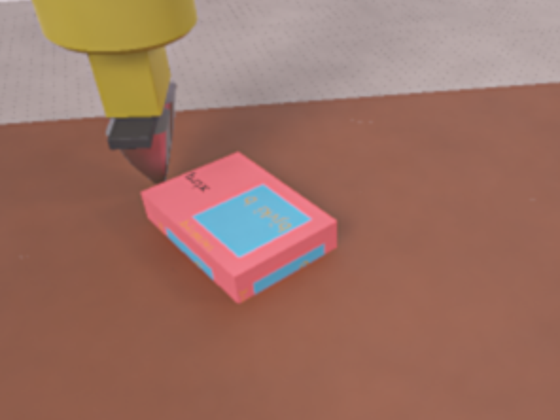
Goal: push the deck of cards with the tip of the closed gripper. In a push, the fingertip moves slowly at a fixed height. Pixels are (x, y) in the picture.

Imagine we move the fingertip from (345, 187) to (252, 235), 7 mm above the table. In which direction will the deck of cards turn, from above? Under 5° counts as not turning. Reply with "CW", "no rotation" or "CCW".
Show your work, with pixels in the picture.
In the picture, it goes mostly left.
The center of mass is at (238, 219).
The push's line passes below the center of mass.
Pushing left, below the center of mass, turns it clockwise.
Answer: CW
